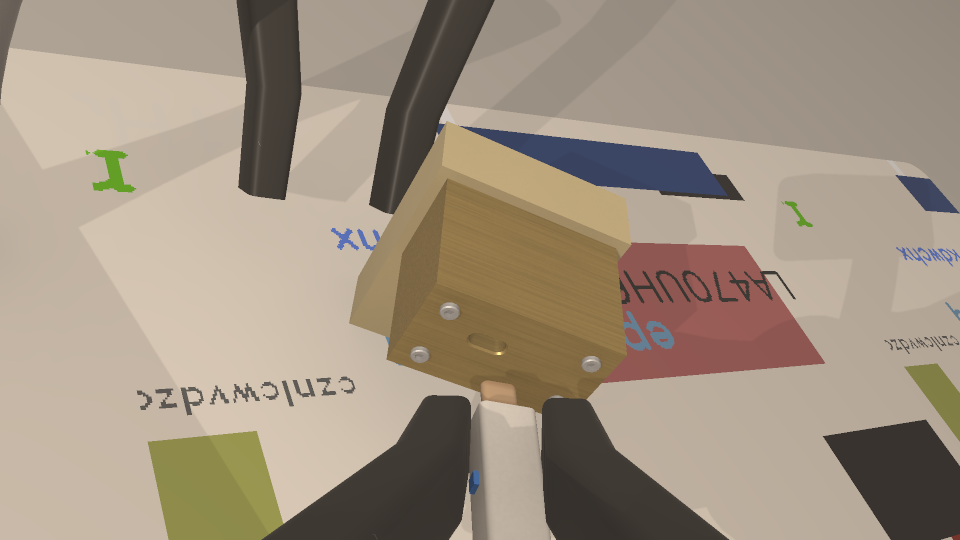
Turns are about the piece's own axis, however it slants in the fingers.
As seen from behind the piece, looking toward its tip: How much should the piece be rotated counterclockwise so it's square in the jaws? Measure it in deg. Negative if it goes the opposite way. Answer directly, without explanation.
18
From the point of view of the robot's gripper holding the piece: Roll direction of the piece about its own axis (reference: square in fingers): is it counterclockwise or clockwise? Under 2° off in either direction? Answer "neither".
clockwise
